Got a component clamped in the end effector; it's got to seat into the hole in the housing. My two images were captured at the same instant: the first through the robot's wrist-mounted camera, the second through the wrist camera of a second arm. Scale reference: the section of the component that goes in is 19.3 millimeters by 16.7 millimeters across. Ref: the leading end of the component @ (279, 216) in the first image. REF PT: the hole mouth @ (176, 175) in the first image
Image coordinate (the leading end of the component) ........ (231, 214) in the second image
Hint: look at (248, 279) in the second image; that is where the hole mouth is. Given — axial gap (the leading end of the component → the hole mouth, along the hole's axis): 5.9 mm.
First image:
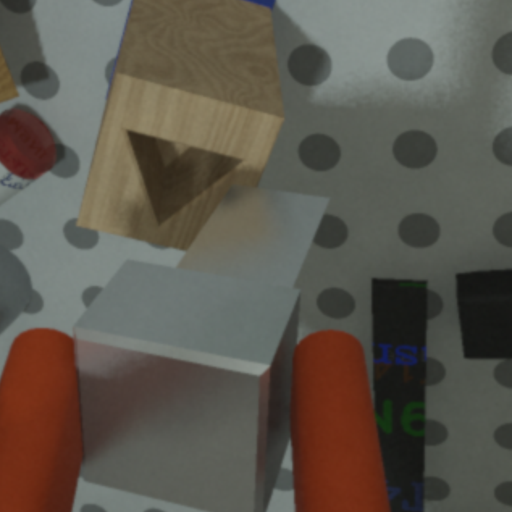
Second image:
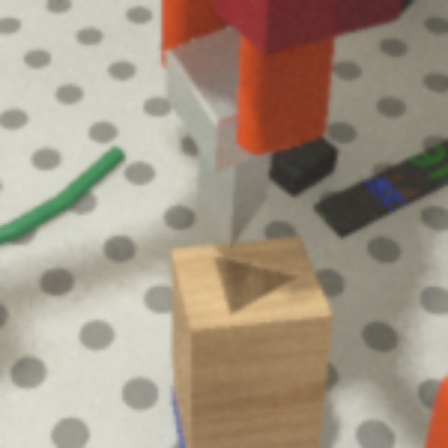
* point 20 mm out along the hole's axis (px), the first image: (171, 237)
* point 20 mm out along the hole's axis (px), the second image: (250, 220)
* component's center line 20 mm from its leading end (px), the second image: (233, 173)
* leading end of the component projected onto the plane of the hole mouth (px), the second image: (231, 231)
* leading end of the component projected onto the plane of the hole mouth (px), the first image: (277, 199)
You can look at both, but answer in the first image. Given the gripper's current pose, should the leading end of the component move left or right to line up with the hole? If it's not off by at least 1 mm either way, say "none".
left
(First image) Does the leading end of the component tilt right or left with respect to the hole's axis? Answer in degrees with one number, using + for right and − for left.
+17
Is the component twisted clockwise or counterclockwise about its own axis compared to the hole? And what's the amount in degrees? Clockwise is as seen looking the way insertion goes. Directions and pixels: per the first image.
17 degrees counterclockwise
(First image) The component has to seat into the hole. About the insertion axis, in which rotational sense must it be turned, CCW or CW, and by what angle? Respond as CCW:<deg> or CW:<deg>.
CW:17
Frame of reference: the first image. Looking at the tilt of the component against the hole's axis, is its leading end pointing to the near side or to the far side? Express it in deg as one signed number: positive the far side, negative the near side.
+9
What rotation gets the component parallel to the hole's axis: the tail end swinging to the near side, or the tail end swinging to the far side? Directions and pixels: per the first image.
far side
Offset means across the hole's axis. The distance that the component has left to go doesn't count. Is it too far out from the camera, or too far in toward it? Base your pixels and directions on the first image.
Too far out from the camera, 6 mm.
